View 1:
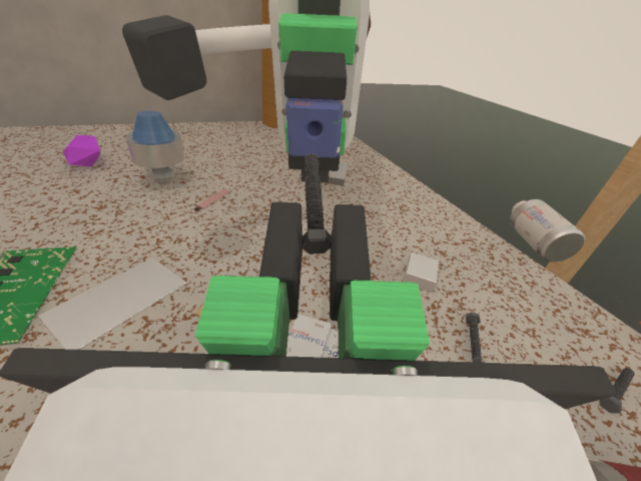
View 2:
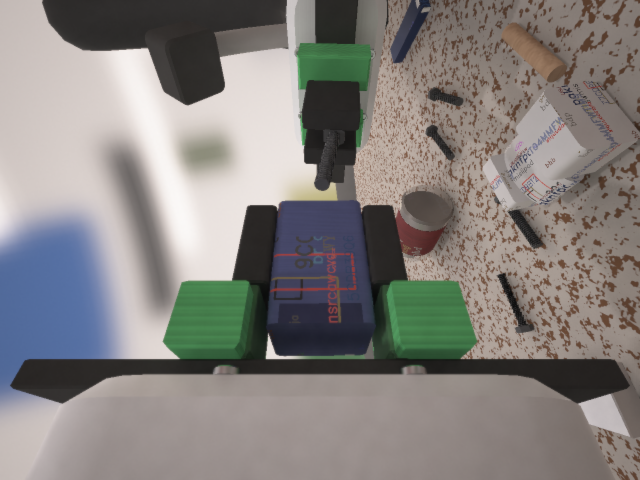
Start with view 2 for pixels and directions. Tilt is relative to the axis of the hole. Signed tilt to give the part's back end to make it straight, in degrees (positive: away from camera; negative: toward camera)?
-5°
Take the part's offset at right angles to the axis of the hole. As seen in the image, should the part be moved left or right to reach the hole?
Left
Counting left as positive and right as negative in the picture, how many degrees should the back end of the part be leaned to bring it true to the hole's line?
9°
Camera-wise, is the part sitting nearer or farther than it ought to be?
nearer
